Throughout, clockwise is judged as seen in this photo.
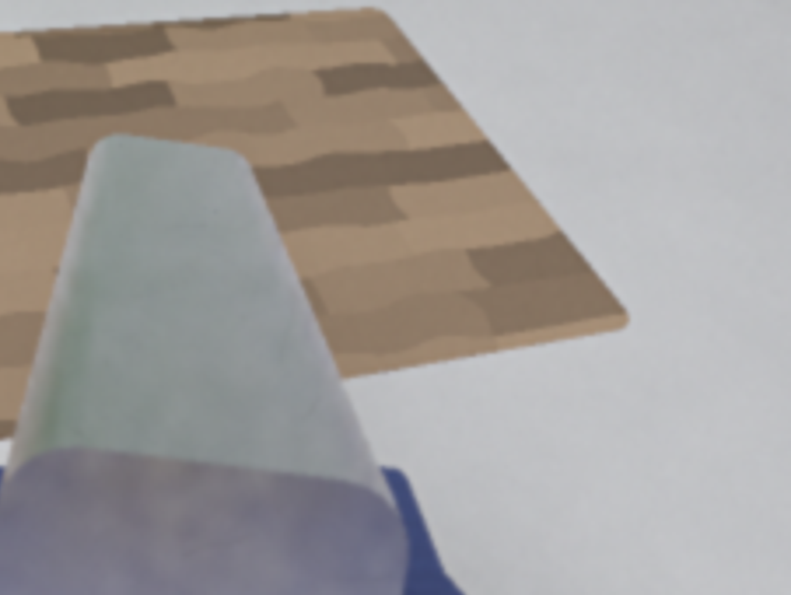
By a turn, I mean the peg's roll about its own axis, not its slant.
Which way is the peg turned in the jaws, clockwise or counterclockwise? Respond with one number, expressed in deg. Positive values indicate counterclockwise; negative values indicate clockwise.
-8
